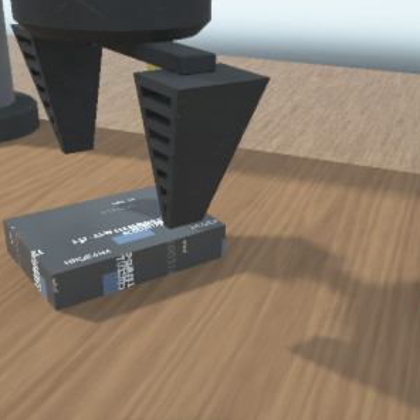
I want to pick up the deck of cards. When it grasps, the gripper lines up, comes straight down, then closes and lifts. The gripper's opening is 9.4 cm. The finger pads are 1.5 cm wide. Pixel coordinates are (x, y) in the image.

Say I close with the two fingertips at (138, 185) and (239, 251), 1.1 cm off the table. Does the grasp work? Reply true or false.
true
